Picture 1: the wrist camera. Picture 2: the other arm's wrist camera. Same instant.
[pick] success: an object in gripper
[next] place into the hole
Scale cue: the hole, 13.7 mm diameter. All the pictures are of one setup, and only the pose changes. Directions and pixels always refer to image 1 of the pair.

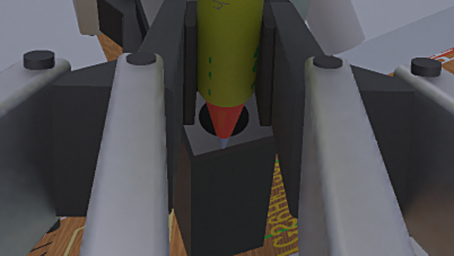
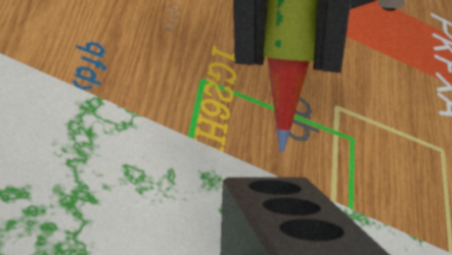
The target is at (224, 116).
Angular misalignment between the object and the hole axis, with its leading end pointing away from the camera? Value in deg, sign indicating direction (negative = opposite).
1.8
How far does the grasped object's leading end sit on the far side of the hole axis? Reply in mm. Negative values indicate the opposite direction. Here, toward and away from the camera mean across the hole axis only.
-14.3

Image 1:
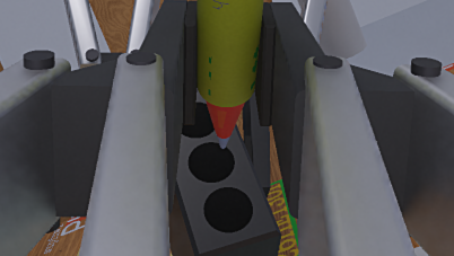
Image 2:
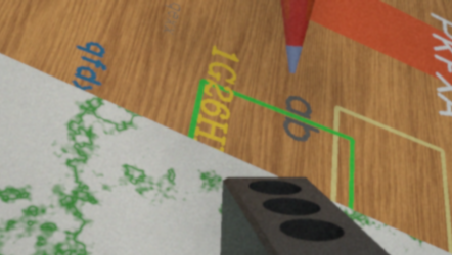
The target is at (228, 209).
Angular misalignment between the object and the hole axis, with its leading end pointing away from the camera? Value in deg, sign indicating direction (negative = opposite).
0.0
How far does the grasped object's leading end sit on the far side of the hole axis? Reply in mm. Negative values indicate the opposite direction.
1.0
